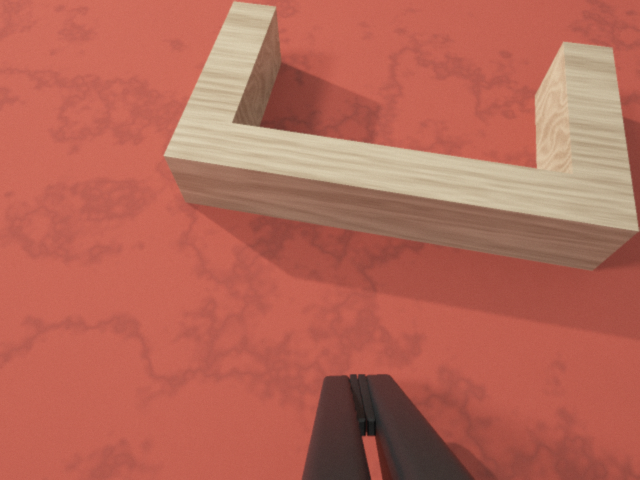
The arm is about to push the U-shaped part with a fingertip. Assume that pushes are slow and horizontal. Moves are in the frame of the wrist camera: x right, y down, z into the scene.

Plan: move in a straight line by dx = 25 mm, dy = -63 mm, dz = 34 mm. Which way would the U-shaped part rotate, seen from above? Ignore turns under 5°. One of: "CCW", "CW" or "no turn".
CCW
